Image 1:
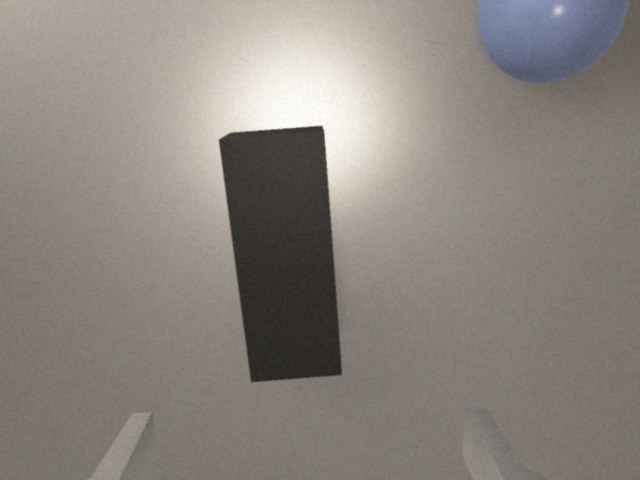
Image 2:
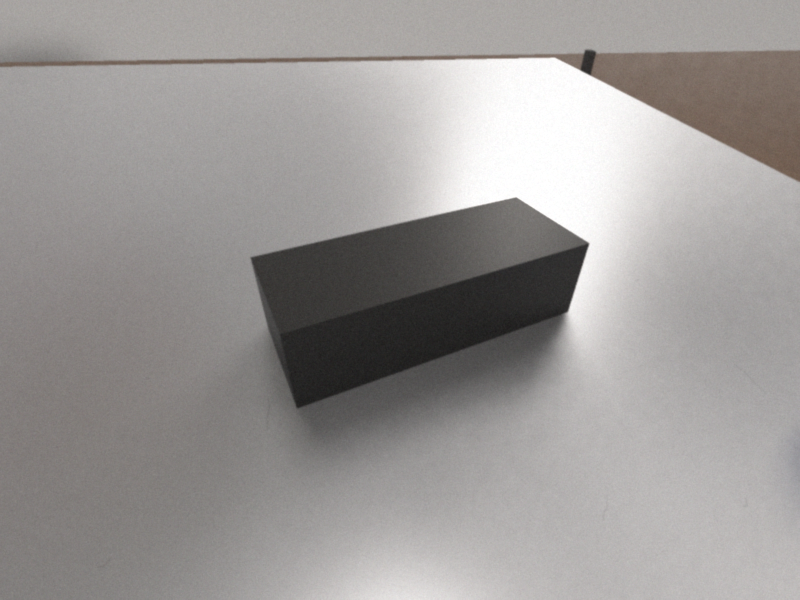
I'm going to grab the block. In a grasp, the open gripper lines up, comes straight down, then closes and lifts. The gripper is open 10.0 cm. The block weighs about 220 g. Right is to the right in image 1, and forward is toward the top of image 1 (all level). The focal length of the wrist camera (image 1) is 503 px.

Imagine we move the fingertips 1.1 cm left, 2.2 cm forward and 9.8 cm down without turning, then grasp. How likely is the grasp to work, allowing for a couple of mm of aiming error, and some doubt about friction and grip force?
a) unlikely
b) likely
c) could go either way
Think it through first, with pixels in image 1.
Open fingertips: [185, 267] and [387, 265]
Their height above the table: 4.2 cm
Way in: clear.
Between the pads: nothing. They close 0.4 cm short of it.
Answer: a
